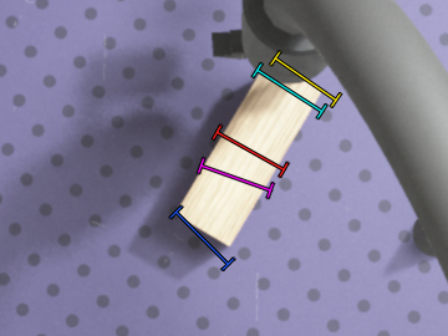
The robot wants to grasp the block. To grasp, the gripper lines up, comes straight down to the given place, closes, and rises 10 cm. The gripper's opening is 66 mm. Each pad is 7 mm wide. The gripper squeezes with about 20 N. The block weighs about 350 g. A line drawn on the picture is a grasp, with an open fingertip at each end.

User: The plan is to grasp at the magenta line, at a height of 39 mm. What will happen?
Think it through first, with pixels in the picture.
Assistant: Open fingertips: (201, 165) and (270, 190)
Way in: clear.
The fingers overlap it by 29 mm from their tips.
Width at the pads: 55 mm
Once gripped, the pads press on it about 10° from head-on.
Weight: about 350 g
Center of mass: (248, 155), 24 mm horizontally from the middle of where it's gripped
The pads can hold that.
Answer: It's held firmly, and lifts cleanly.
